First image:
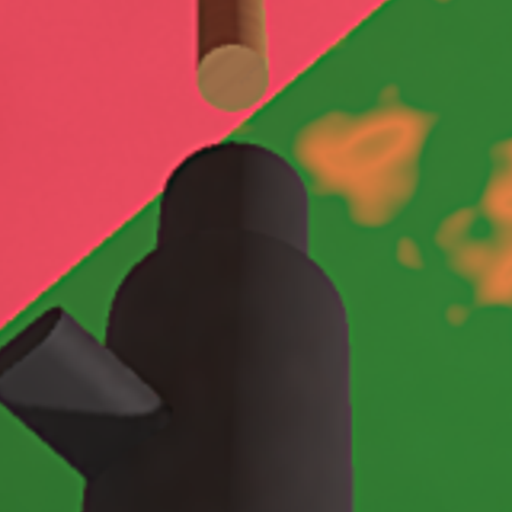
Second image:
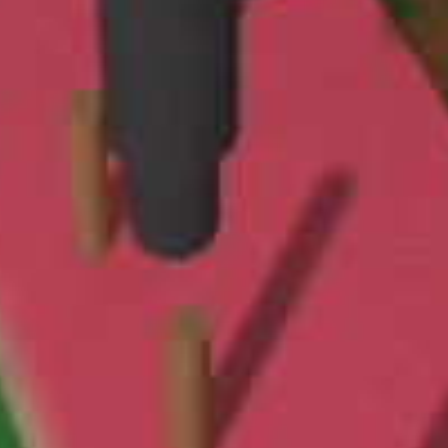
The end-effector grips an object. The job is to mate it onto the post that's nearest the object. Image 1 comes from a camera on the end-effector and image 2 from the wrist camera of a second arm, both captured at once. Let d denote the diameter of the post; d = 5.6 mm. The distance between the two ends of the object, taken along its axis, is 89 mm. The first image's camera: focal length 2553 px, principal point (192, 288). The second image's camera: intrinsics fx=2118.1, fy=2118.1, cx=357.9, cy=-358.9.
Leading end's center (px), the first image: (234, 206)
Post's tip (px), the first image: (232, 78)
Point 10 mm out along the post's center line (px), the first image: (234, 134)
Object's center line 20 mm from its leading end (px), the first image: (226, 352)
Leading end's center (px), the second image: (174, 225)
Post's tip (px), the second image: (186, 324)
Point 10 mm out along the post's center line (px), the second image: (185, 276)
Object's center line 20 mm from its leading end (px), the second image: (171, 111)
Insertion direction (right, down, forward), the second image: [-0.03, 0.78, 0.62]
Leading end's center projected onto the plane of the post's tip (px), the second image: (178, 320)
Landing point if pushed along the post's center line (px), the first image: (231, 92)
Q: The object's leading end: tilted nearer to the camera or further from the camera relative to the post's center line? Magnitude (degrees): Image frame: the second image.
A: 2.4° nearer
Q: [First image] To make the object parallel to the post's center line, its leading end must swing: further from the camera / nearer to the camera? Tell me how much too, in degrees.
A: 0.7° further
